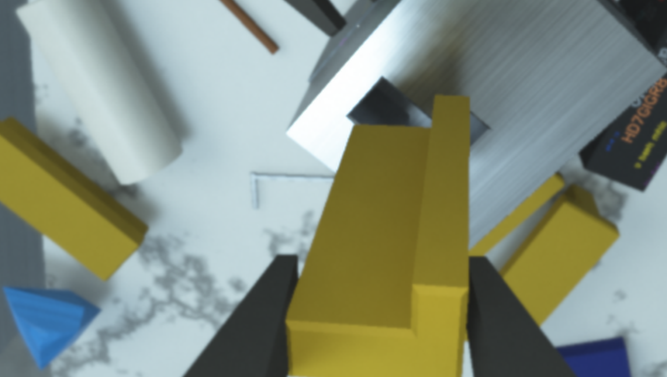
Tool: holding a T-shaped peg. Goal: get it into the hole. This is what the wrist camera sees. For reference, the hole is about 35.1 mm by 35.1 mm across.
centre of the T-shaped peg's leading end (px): (409, 146)
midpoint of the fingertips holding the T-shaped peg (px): (381, 278)
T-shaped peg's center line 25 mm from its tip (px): (402, 185)
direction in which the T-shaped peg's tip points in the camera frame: [0.14, -0.48, 0.87]
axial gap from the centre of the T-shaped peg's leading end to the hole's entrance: 20.2 mm
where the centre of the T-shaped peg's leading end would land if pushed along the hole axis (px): (412, 120)
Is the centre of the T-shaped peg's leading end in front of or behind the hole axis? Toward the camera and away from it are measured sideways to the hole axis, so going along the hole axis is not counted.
in front
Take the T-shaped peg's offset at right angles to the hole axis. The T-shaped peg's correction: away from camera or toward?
Away from the camera.
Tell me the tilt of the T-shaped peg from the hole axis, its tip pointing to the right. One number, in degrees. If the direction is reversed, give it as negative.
1
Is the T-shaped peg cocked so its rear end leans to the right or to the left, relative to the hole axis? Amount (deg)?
left, 1 degree
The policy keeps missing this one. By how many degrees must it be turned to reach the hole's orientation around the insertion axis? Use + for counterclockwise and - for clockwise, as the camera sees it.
-40°
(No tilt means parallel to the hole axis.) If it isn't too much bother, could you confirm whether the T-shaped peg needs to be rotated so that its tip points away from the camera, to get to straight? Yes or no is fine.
Yes
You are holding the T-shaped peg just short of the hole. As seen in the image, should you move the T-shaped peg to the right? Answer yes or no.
No
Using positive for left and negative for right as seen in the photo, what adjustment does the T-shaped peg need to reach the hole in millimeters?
+0.9 mm
